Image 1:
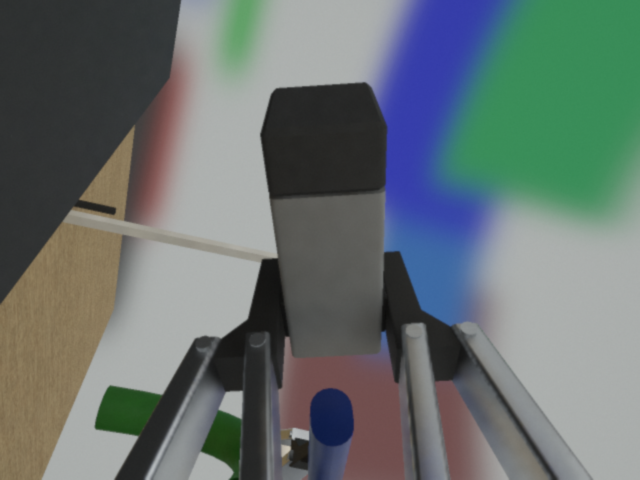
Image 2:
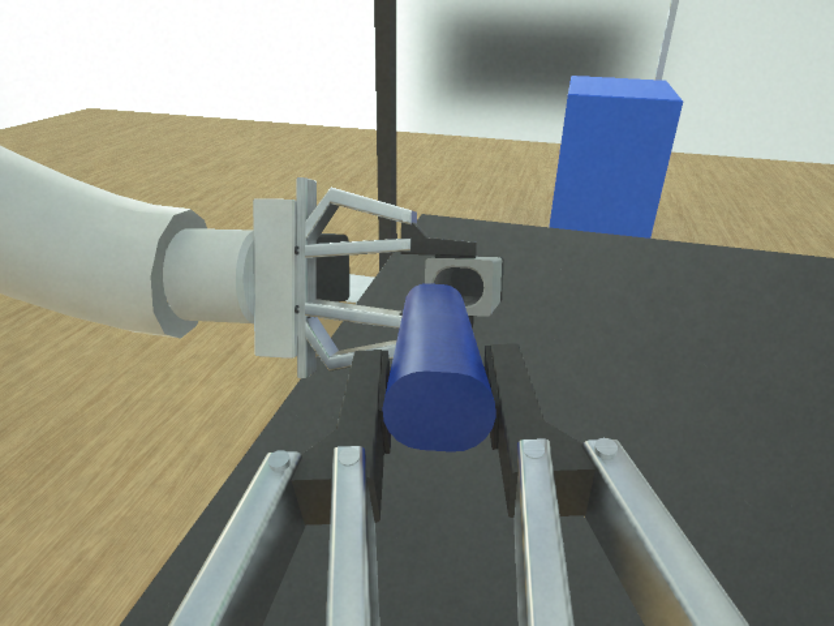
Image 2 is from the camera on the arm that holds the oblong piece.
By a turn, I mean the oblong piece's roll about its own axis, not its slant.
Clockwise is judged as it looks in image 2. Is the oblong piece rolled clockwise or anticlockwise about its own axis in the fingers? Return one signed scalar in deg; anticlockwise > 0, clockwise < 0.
-6
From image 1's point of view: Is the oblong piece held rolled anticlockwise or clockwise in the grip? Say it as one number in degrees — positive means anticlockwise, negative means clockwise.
6
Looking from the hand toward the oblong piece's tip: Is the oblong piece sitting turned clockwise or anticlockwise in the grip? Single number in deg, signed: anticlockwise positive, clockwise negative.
-6
